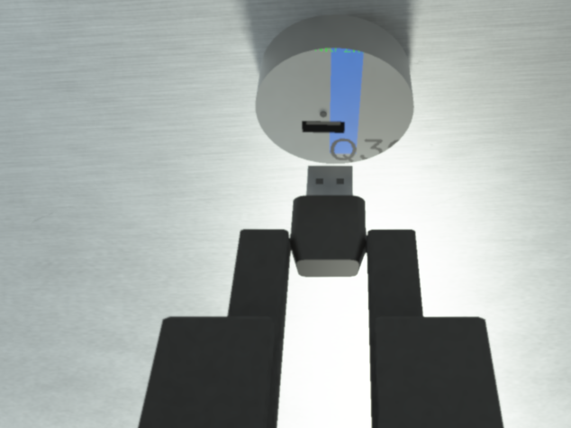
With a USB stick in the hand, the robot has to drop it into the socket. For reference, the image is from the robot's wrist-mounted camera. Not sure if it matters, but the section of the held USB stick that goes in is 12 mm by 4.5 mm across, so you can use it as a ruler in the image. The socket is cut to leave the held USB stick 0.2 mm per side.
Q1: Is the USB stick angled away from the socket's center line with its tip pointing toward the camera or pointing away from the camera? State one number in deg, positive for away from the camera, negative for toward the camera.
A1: 0
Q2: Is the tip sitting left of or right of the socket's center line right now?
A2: Right
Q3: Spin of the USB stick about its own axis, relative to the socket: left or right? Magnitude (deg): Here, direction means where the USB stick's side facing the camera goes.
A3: 2° left
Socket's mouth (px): (323, 127)
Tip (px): (330, 170)
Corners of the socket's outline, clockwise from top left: (301, 120), (345, 121), (344, 133), (302, 132)
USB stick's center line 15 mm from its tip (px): (329, 216)
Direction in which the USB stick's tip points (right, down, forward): [0.00, -0.77, 0.63]
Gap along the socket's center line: 0.0164 m
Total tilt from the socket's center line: 0°
